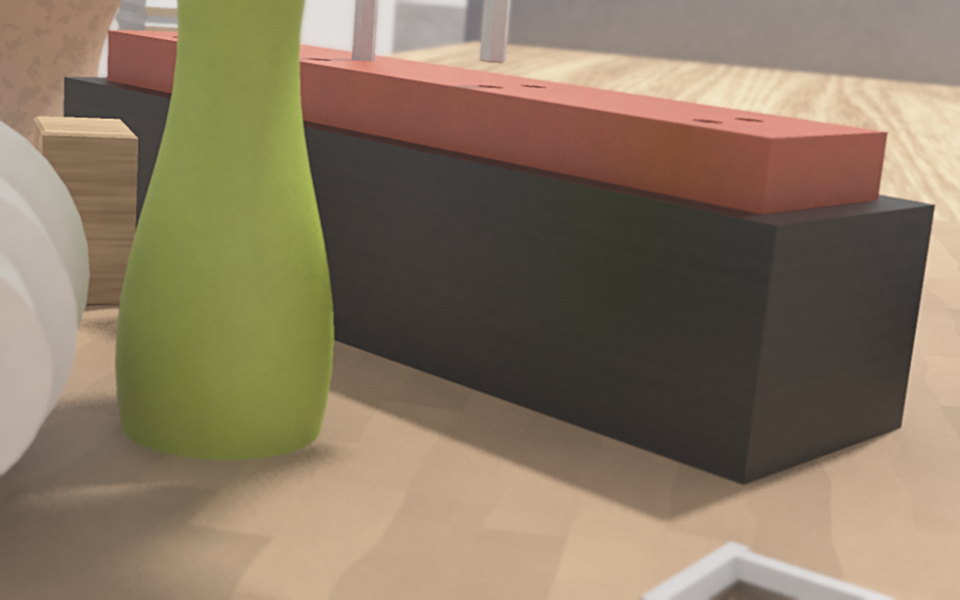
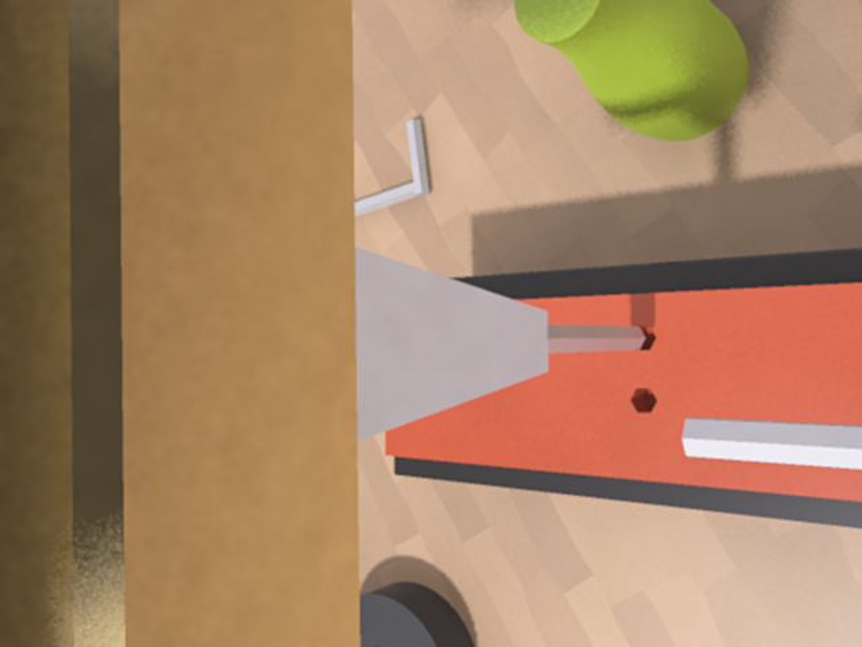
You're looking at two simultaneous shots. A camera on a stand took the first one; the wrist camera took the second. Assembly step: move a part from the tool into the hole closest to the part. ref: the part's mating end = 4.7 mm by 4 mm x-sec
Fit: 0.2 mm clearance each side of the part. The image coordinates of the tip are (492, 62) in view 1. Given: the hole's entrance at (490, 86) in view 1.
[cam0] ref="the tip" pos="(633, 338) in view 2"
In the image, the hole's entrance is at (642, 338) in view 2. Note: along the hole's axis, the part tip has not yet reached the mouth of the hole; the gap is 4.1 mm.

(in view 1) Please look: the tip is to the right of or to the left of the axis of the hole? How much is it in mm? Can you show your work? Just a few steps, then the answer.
Tip at (492, 62), hole at (490, 86)
Gap along the axis ≈ 4.1 mm
Pushed straight in, it lands at (490, 86)
Its miss has a component of 0.0 px to the left
Scale that way ≈ 5.91 px/mm
Offset = 0.0 / 5.91 = 0.0 mm
Final answer: 0.0 mm

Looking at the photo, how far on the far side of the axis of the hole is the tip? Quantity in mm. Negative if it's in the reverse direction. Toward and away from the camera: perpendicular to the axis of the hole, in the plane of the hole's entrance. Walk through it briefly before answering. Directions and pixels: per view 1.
View 1: tip at (492, 62), hole at (490, 86)
View 2: tip at (633, 338), hole at (642, 338)
Let g be the gap along the axis, d the offset away from view 1's camera, and s the offset to the right in view 1
s ≈ 0.0 mm
In view 1 it looks 4.1 mm out along the axis: 1.0 g + 0.08 d = 4.1
In view 2 it looks 0.0 mm across the axis (down is positive): 0.73 d + 0.68 s = 0.0
Solving: g = 4.1 mm, d = 0.0 mm
Final answer: 0.0

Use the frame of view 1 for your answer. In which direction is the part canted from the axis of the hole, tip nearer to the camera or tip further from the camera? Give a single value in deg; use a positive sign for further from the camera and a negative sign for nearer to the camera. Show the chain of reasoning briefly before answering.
If it were straight, the part would be seen about 86° from end-on
It's seen about 86° from end-on
Its back end leans 86 - 86 = 0°
Final answer: 0
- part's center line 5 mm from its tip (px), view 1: (494, 32)
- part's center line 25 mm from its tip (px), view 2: (564, 338)
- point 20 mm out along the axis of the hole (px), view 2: (592, 338)
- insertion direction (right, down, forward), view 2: [0.61, 0.00, 0.79]
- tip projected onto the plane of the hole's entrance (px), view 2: (642, 338)
